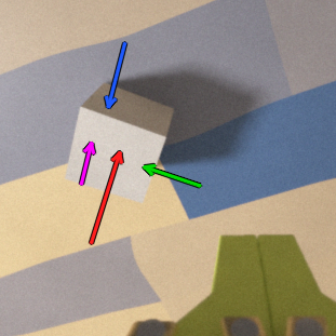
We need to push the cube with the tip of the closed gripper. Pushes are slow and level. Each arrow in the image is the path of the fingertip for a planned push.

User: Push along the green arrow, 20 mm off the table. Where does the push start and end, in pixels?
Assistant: From [199, 185] to [144, 167]

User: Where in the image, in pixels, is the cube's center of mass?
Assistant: [122, 141]

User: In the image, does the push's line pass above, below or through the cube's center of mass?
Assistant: Below it

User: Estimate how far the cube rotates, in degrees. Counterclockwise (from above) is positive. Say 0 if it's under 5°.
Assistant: -14
